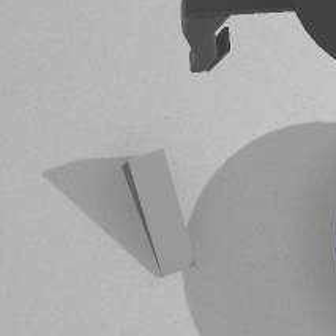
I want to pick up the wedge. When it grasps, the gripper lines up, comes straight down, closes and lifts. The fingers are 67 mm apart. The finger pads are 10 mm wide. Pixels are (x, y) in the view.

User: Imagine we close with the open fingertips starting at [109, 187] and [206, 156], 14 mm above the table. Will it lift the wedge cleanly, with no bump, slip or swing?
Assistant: Yes.
